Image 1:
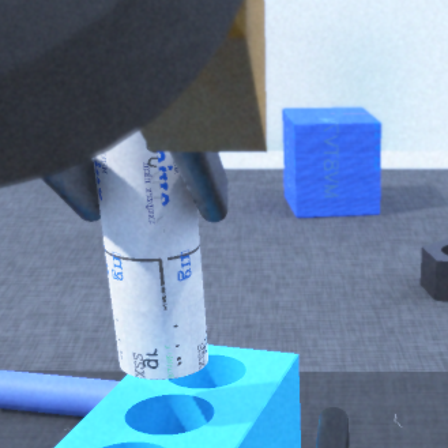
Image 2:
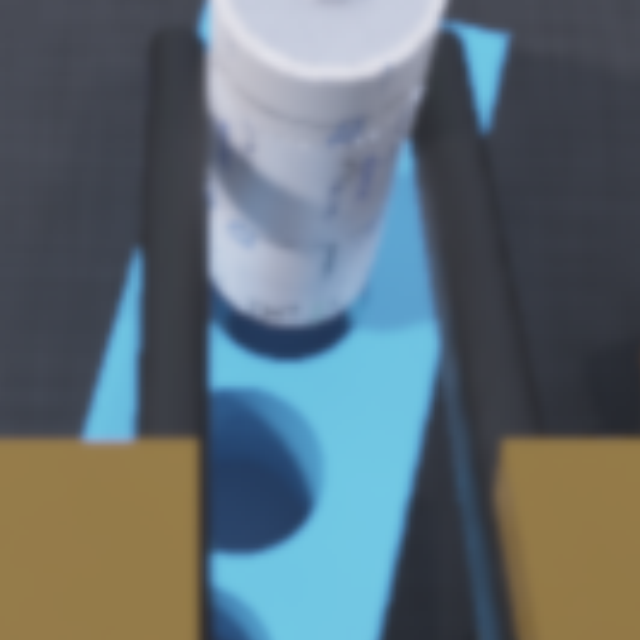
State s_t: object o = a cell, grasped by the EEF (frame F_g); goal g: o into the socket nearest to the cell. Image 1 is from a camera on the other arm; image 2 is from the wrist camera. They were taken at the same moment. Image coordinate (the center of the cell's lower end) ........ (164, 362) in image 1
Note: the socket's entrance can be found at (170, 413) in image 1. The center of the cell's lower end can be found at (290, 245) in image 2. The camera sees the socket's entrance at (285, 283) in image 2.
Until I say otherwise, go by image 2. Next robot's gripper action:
It's lined up and straight, so guide it straight in.
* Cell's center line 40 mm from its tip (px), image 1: (145, 170)
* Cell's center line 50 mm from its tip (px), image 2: (318, 52)
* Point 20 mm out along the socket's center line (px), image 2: (293, 224)
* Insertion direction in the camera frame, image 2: [0.00, 0.39, 0.92]
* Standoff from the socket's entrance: 12 mm
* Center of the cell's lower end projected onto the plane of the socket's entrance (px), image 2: (285, 280)
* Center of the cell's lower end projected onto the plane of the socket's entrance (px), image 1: (170, 413)
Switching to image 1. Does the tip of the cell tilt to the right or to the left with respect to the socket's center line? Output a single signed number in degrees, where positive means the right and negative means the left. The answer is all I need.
0
